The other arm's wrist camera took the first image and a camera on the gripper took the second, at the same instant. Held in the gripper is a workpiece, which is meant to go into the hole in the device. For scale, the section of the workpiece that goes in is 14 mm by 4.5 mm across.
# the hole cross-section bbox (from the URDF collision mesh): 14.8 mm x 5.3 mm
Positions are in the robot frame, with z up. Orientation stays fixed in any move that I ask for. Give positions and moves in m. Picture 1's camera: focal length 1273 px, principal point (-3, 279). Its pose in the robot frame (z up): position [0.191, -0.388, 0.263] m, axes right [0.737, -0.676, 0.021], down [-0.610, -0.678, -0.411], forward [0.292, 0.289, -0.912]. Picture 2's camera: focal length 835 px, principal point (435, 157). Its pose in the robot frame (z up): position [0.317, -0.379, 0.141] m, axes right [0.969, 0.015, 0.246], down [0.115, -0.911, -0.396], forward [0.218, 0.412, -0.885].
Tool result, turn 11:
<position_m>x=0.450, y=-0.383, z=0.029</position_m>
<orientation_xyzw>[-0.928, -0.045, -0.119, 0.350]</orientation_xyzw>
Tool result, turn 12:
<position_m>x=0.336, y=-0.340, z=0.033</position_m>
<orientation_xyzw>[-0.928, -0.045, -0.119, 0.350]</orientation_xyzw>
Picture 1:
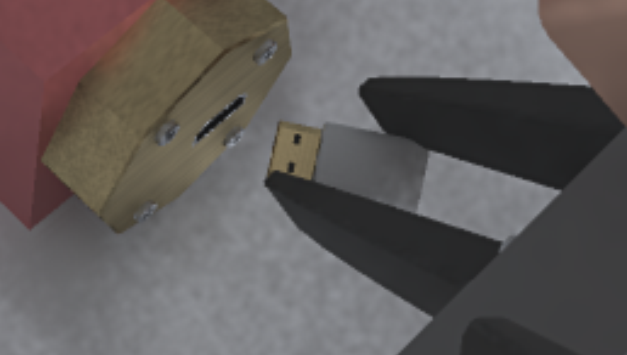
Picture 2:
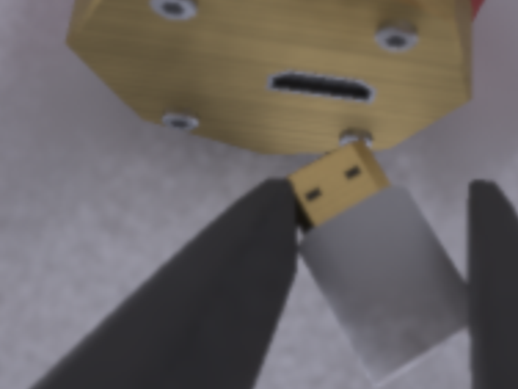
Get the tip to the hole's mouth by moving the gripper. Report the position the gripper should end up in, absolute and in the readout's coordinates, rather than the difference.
x=0.336, y=-0.326, z=0.030
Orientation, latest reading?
[-0.928, -0.045, -0.119, 0.350]
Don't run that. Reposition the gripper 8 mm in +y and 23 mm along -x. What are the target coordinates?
x=0.313, y=-0.332, z=0.033
